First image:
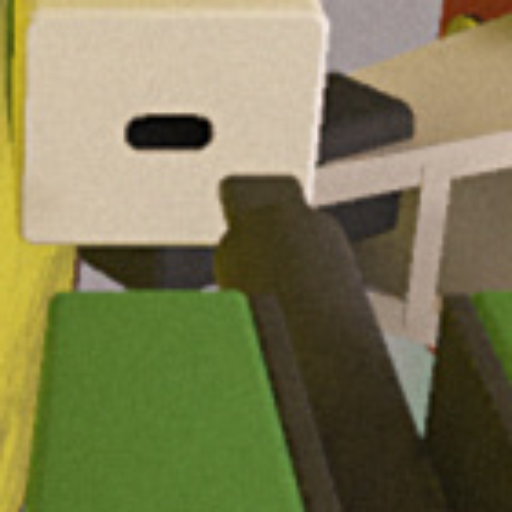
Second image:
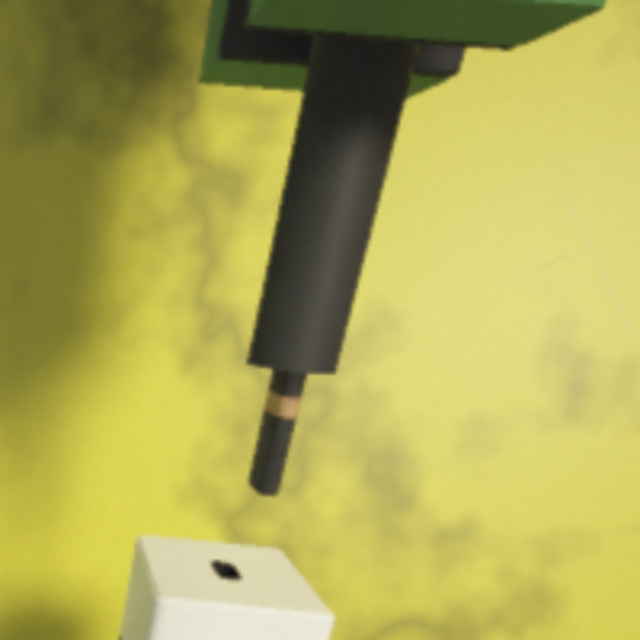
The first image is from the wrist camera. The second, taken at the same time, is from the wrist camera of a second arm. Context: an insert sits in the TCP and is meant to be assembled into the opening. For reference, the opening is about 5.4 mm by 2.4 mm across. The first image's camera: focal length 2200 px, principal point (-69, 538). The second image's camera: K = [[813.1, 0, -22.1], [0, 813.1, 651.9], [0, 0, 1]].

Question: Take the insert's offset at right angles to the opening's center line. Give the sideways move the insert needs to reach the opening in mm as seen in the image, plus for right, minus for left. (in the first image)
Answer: -4 mm

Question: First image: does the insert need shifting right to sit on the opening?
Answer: no

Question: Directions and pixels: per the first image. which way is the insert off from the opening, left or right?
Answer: right
